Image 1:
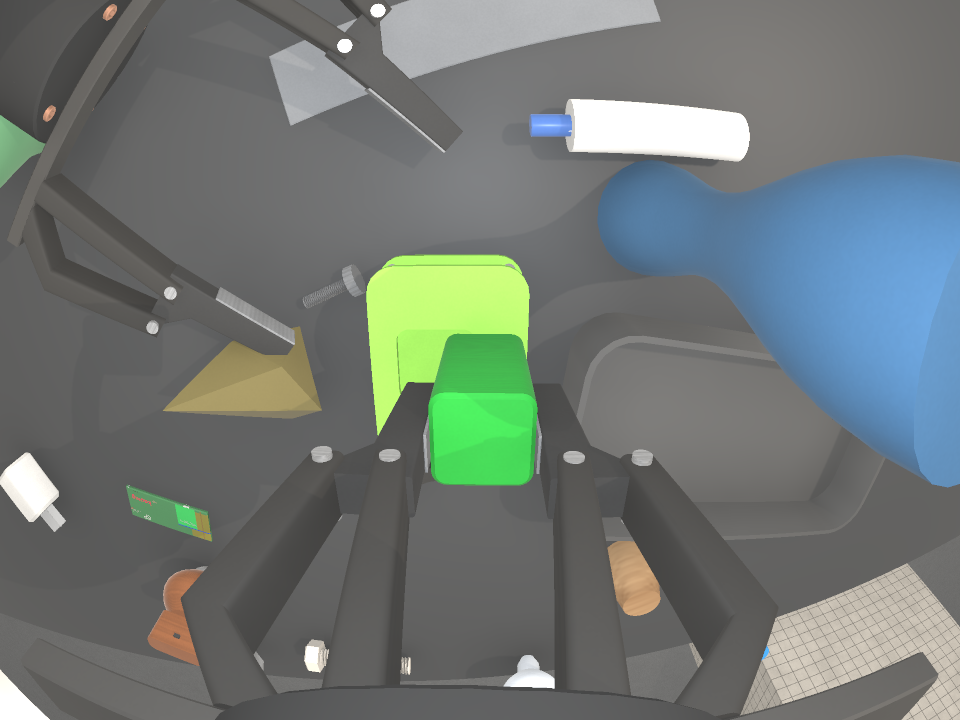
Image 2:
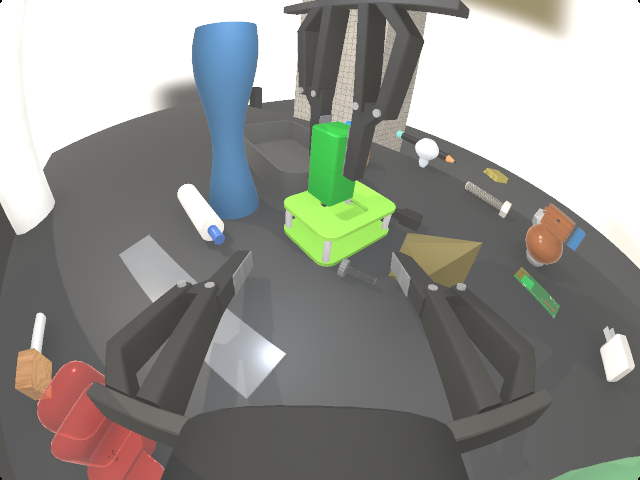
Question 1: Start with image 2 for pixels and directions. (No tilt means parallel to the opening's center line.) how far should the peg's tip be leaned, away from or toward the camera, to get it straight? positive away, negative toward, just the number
-2°

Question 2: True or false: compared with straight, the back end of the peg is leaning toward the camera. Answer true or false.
true

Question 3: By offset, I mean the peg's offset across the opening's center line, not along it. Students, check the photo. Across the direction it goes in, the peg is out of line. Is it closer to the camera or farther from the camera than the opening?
Farther

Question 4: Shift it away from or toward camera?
Toward

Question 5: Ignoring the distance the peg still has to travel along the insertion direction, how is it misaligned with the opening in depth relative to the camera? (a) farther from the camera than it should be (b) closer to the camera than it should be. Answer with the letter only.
a

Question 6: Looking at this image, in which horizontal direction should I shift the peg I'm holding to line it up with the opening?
To the right.

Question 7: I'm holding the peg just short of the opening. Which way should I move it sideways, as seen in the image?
Right.
